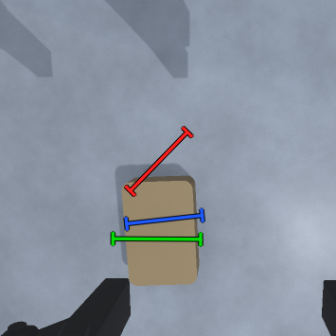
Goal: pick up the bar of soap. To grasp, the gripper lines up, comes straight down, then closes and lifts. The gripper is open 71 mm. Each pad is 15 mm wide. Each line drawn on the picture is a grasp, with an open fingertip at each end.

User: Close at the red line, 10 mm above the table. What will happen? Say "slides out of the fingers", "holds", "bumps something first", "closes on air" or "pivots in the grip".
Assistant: bumps something first
